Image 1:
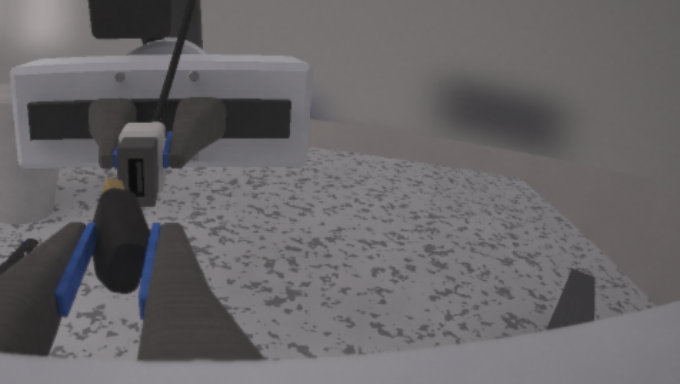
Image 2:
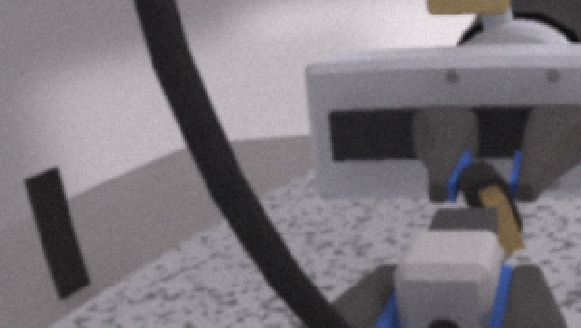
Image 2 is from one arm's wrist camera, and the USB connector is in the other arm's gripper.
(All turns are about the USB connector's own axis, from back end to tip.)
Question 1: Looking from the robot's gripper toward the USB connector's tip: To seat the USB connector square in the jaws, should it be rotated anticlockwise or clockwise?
anticlockwise

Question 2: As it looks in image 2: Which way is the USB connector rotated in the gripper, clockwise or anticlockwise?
anticlockwise

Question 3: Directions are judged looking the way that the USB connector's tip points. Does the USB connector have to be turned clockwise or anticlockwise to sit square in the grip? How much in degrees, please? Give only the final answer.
20° anticlockwise

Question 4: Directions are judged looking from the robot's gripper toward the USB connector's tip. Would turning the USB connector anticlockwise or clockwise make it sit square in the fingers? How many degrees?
20° anticlockwise
